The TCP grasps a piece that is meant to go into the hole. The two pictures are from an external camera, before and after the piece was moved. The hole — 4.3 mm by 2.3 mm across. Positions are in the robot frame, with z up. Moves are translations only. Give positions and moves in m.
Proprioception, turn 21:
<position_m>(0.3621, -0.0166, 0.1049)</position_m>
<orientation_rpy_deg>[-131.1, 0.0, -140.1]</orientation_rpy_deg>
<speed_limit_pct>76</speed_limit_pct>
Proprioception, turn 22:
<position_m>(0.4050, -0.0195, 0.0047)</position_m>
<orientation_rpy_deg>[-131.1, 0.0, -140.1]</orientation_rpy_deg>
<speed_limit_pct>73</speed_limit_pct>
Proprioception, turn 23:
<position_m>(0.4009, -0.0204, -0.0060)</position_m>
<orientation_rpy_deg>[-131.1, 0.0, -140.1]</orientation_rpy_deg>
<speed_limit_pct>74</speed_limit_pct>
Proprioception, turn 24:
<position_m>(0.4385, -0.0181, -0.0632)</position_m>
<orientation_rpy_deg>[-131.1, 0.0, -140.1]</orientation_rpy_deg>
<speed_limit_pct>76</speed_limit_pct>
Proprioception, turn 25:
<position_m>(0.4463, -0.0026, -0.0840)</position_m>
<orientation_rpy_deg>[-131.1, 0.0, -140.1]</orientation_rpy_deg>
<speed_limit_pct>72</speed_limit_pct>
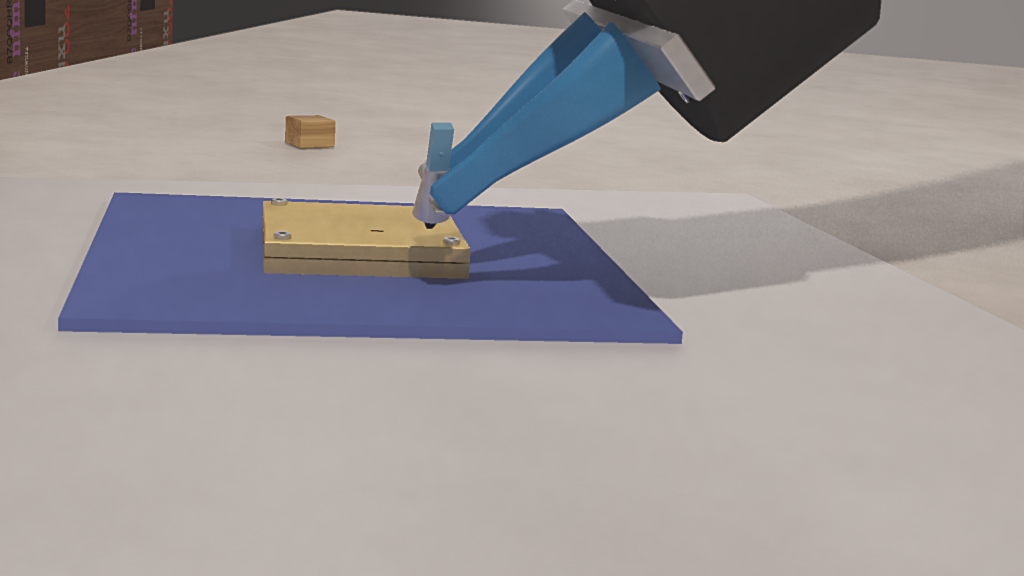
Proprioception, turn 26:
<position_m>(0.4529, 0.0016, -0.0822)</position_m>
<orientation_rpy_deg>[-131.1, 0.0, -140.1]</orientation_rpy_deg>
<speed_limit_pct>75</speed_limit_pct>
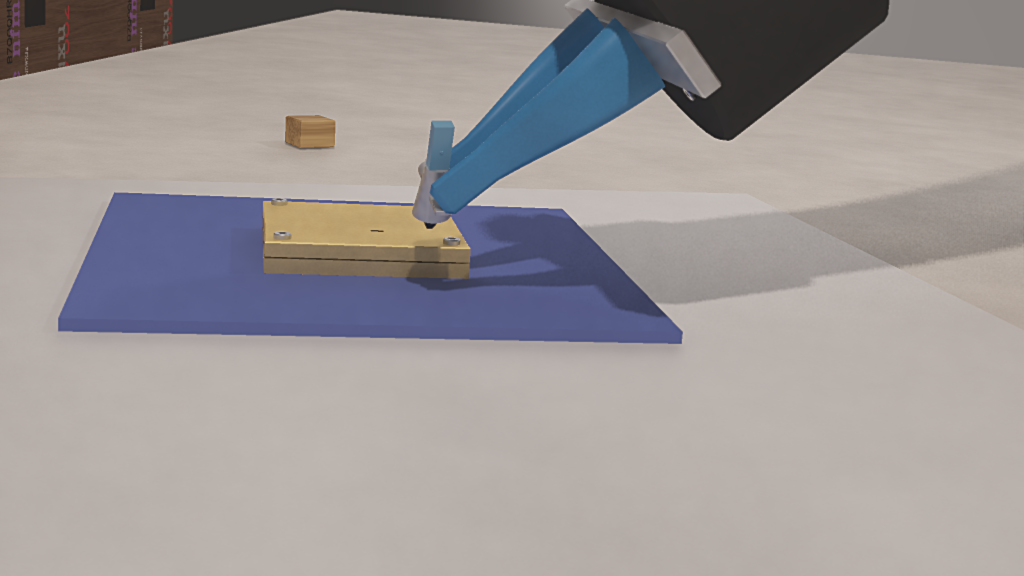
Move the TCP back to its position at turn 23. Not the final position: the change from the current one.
(-0.0520, -0.0220, 0.0762)
